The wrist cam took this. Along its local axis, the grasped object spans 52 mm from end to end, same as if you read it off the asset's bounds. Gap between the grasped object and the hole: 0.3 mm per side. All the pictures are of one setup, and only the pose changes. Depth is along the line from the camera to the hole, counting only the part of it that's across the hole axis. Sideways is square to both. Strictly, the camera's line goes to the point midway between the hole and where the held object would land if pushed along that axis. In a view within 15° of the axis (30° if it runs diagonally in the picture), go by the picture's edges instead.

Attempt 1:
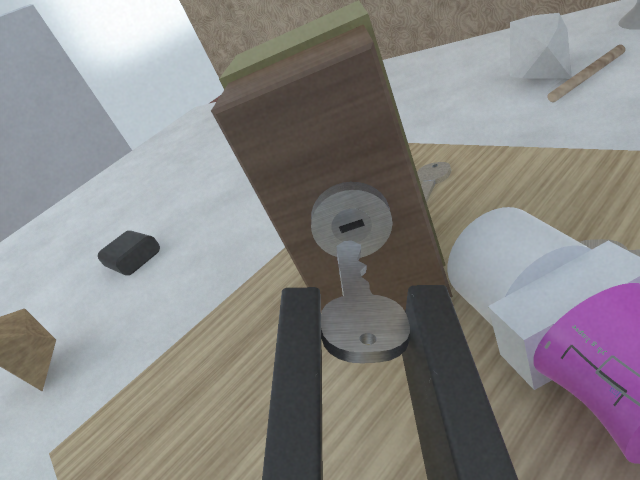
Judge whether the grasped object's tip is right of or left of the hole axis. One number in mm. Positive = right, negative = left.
-2
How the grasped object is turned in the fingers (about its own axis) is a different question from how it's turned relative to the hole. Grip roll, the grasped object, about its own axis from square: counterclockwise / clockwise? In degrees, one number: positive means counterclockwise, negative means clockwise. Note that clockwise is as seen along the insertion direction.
0.1
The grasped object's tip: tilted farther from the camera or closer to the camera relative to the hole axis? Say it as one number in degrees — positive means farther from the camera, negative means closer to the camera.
4.1
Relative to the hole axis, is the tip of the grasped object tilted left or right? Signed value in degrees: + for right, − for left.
-2.8

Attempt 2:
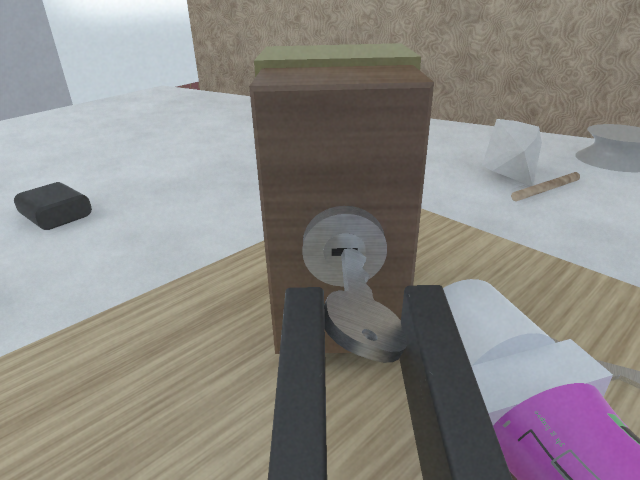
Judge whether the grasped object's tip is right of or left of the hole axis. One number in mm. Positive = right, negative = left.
3
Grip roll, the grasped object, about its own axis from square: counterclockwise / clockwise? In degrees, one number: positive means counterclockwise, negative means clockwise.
-23.8
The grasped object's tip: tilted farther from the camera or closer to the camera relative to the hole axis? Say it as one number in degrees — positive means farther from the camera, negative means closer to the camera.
5.5

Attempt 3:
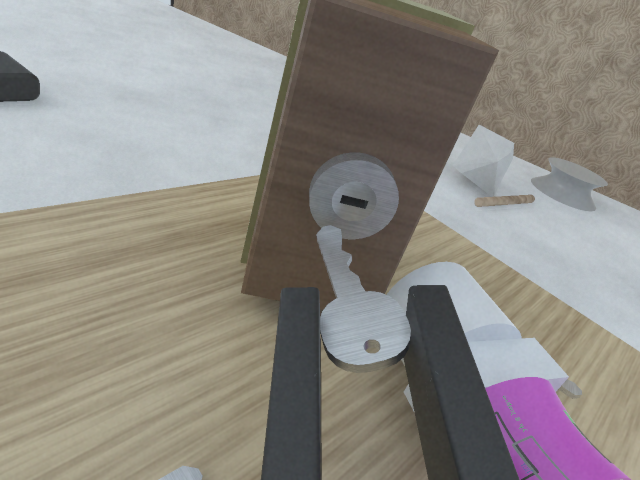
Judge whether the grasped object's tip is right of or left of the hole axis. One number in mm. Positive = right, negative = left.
-9
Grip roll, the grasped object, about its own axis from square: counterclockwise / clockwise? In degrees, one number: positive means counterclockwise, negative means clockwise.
3.9
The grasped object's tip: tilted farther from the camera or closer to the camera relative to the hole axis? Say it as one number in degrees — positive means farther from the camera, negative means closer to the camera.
-8.3
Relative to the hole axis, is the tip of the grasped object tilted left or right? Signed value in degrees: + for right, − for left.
-10.4

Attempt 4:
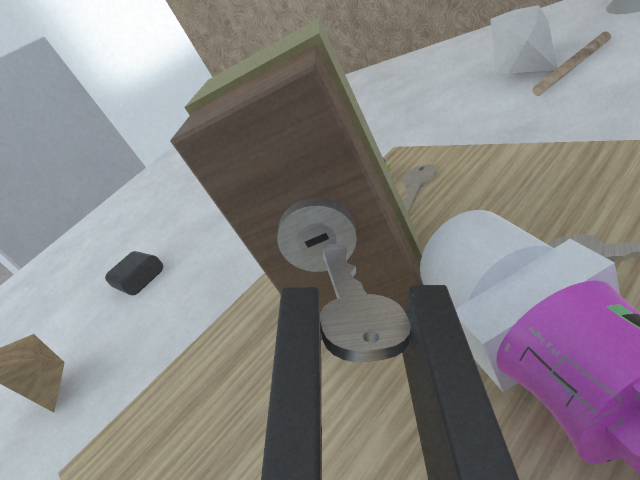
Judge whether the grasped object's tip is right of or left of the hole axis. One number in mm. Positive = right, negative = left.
6
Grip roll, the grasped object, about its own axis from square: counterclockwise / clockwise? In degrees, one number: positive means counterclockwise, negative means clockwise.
0.4
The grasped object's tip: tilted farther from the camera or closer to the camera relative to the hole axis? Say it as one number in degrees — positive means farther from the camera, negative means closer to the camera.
5.5
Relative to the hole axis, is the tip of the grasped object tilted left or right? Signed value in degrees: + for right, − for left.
-9.3

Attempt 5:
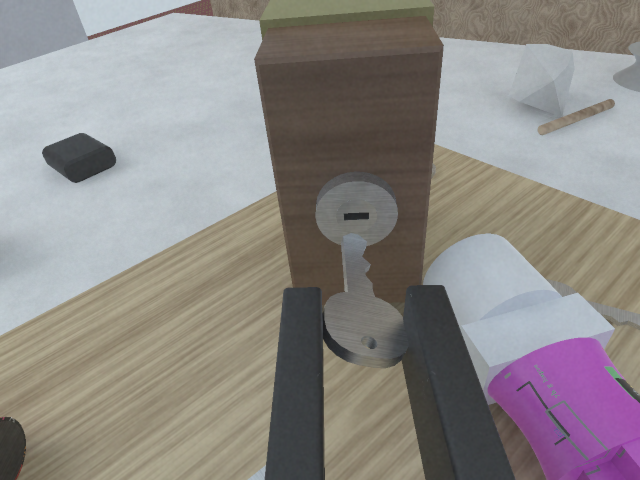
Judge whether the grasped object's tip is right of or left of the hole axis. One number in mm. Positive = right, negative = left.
-1
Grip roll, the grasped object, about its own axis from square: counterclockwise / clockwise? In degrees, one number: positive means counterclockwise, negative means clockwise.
-16.0
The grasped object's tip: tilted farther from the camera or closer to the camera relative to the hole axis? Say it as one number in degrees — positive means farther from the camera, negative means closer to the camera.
5.7
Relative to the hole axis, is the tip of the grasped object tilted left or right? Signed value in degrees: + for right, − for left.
-2.5

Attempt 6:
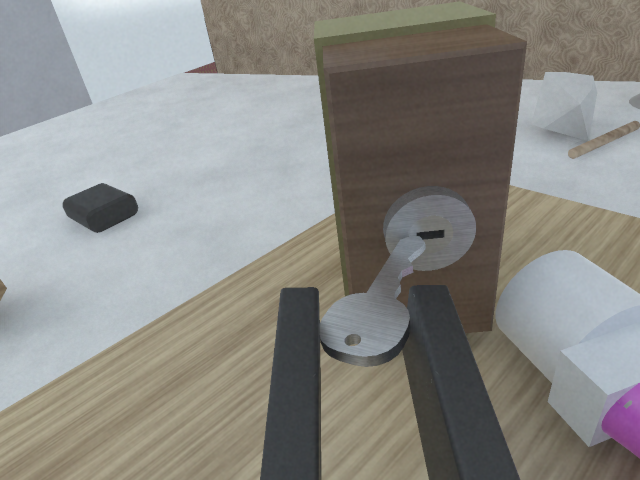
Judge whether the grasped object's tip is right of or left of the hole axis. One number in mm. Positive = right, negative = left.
-5
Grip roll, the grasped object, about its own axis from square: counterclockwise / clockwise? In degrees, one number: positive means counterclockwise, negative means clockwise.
10.4
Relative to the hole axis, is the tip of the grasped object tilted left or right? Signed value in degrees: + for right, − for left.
27.2

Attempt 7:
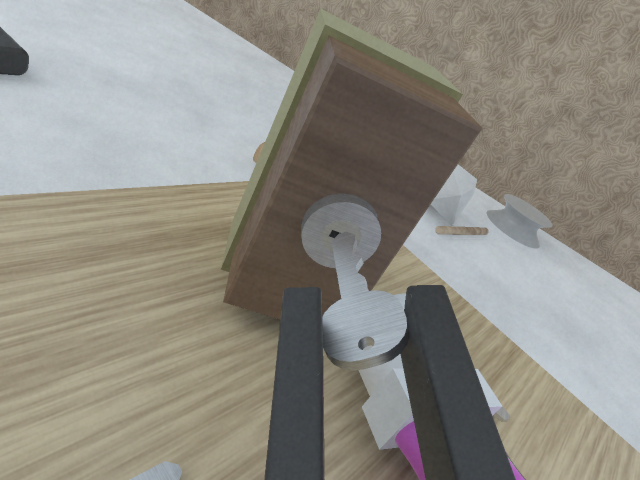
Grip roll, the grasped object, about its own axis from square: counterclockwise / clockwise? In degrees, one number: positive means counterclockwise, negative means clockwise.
16.4
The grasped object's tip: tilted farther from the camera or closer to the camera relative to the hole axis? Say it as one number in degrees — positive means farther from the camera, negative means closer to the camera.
-0.8
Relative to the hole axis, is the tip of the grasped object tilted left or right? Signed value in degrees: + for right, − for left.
-2.2
